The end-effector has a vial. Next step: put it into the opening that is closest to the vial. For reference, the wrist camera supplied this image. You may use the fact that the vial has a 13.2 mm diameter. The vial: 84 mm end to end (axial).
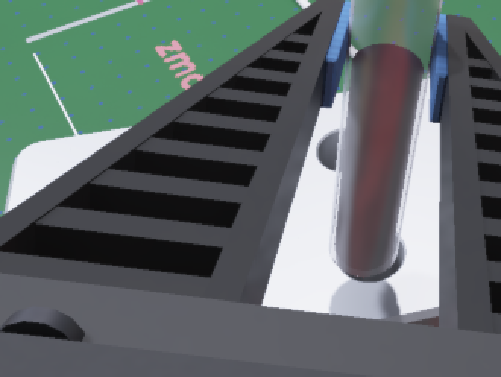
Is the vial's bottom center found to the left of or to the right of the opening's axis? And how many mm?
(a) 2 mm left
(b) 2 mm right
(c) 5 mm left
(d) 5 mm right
a
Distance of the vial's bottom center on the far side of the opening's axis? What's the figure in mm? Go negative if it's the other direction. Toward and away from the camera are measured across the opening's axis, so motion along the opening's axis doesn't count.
-7
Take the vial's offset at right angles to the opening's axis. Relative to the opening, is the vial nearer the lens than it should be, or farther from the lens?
Nearer
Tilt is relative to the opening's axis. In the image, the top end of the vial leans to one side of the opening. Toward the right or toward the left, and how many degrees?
Toward the right, 7.5°
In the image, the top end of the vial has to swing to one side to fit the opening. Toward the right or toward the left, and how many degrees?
Toward the left, 7.5°
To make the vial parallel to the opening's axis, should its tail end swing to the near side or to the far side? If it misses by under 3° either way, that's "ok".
ok
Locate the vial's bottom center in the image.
[363, 250]
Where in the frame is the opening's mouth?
[371, 252]
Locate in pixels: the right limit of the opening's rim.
[404, 249]
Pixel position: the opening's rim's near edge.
[373, 280]
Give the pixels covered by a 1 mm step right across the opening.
4.8
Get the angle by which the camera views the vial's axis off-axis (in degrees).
36.5
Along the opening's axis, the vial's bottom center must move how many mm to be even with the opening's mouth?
10 mm
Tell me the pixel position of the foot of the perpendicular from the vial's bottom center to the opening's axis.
[368, 221]
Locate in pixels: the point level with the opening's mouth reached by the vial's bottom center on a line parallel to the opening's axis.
[365, 281]
